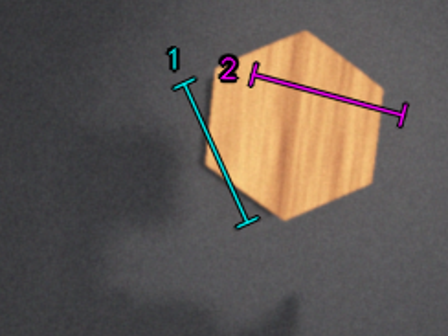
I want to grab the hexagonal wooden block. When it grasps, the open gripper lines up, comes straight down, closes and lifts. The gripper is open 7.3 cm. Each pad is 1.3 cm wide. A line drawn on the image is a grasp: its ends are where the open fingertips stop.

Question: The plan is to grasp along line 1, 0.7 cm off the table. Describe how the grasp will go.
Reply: It slips out as the fingers close.
